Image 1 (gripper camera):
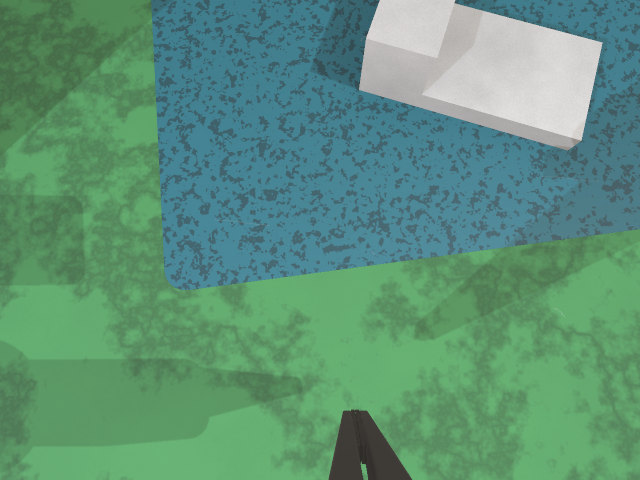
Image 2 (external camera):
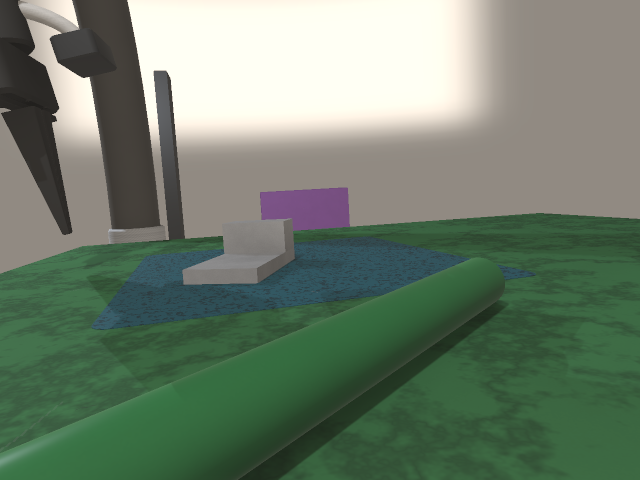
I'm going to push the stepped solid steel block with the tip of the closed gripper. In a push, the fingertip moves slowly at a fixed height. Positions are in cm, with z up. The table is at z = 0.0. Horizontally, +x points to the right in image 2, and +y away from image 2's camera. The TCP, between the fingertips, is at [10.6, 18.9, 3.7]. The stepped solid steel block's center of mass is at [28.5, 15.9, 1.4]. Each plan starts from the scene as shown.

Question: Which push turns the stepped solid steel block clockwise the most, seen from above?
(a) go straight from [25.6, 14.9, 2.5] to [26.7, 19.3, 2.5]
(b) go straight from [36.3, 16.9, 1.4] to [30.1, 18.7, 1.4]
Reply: (a)
